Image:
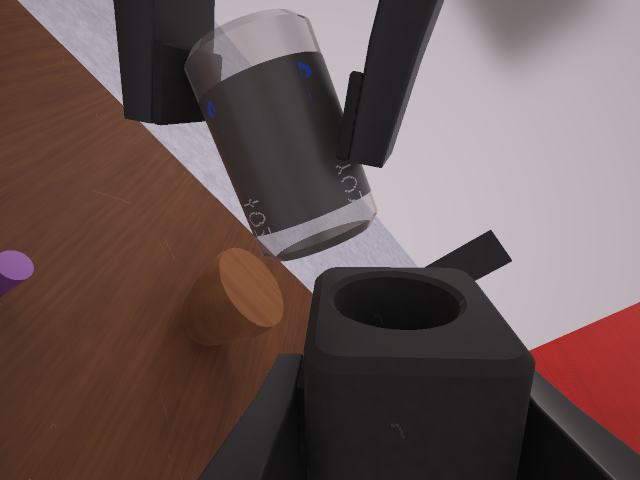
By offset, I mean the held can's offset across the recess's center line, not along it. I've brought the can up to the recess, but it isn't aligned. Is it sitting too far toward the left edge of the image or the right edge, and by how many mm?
The left edge, 16 mm

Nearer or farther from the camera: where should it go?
farther

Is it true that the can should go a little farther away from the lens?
Yes

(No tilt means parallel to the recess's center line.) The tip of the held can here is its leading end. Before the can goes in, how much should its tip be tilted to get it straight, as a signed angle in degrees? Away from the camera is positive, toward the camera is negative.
+5°

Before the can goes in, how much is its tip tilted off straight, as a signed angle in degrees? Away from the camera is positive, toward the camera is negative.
-5°

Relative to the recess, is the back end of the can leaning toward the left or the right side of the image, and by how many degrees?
Toward the left side, 21 degrees
